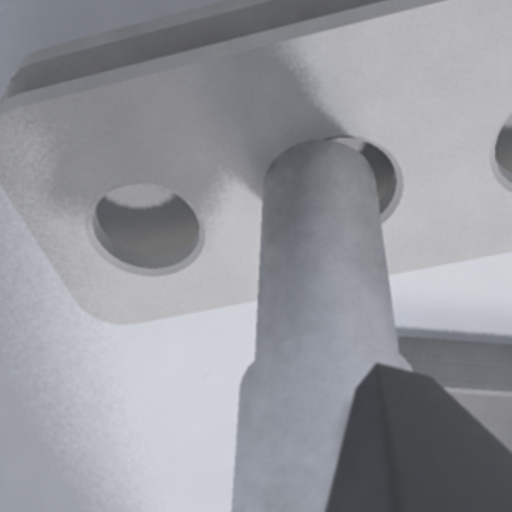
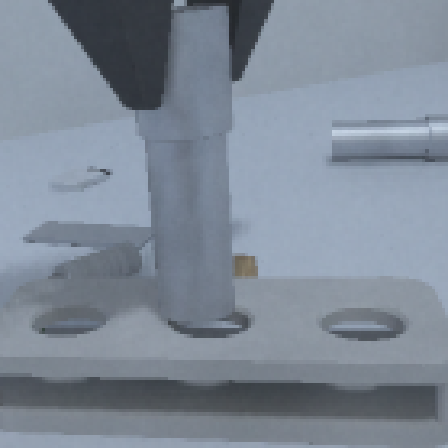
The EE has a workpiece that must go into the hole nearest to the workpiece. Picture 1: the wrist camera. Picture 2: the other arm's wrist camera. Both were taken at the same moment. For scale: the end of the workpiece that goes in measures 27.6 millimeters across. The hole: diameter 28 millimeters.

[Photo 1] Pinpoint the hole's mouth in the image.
[341, 190]
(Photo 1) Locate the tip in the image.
[319, 189]
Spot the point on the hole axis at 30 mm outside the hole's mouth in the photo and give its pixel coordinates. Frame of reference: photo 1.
[351, 270]
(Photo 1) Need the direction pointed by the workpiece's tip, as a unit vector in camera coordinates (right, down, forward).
[0.01, -0.73, 0.69]
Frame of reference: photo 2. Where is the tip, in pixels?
[197, 307]
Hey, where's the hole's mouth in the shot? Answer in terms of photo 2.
[210, 319]
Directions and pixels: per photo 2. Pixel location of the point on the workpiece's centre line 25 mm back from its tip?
[192, 242]
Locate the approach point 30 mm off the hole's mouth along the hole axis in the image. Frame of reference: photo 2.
[207, 239]
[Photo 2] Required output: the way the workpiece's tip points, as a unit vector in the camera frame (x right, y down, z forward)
[0.10, 0.95, 0.30]
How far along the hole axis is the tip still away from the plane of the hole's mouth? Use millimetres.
3 mm
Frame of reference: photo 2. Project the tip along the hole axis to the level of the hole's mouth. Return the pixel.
[197, 314]
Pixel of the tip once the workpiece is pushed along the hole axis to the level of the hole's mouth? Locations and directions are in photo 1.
[318, 183]
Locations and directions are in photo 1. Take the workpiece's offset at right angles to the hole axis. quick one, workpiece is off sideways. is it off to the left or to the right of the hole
to the left
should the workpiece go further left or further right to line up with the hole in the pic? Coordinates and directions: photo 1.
further right
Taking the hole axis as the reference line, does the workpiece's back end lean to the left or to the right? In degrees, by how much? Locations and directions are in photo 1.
1 degree left
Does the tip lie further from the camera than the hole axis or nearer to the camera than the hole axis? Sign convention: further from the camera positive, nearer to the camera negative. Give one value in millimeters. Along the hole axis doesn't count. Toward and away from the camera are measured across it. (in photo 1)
-3
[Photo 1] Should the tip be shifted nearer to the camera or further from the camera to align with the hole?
further
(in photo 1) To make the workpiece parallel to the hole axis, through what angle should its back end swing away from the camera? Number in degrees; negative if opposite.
1
